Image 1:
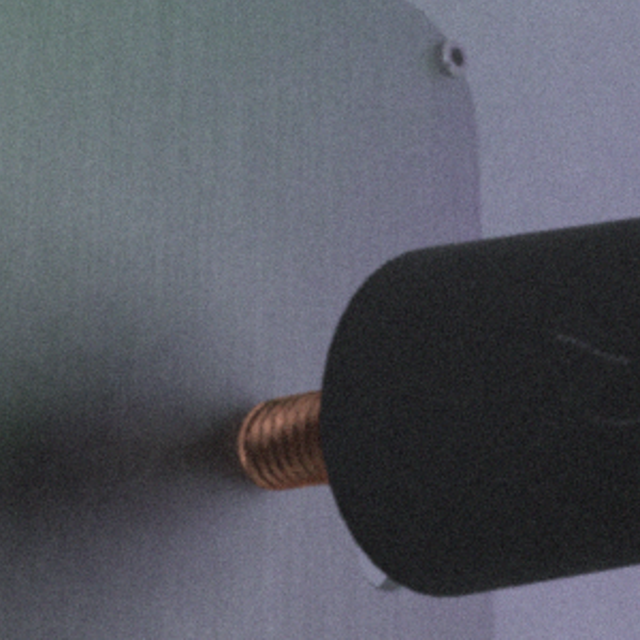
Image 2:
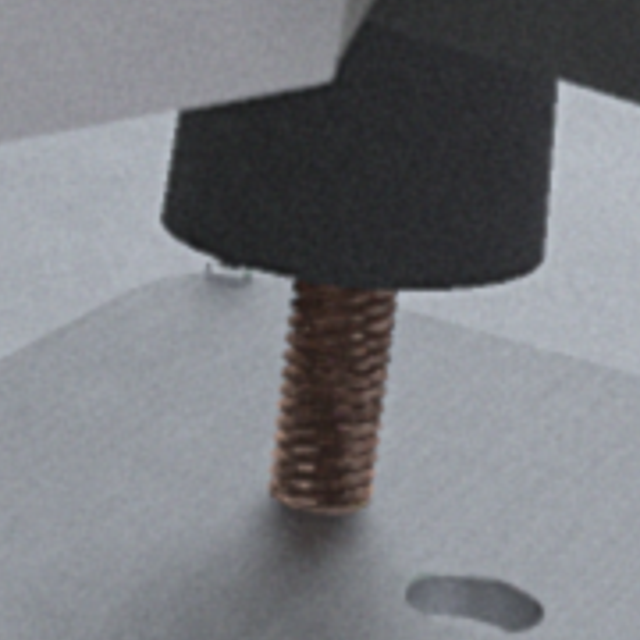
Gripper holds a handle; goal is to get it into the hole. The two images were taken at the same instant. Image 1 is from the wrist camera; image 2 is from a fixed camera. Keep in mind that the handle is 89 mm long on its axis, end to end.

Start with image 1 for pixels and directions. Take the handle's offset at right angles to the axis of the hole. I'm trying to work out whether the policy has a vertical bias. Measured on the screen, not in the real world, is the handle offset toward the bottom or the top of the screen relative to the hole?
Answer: Top

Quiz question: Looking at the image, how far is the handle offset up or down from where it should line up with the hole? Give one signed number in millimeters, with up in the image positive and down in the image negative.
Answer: +9.3 mm

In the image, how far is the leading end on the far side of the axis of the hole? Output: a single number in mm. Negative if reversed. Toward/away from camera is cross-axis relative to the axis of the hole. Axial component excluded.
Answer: -15.1

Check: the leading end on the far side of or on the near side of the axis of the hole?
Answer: near side

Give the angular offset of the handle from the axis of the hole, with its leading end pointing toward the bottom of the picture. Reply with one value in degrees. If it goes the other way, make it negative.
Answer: 0.7

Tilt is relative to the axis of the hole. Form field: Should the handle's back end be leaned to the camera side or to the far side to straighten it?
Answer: The back end should be leaned 3.5° to the far side.
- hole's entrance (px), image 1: (393,537)
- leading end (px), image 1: (273,444)
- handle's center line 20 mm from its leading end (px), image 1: (452,416)
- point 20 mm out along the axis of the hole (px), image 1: (571,519)
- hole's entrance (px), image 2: (473,601)
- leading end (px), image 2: (319,496)
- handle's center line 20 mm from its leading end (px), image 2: (351,235)
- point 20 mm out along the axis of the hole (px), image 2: (529,332)
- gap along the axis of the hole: 0.4 mm
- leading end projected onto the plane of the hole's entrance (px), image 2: (318,501)
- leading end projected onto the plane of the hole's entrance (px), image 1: (269,445)
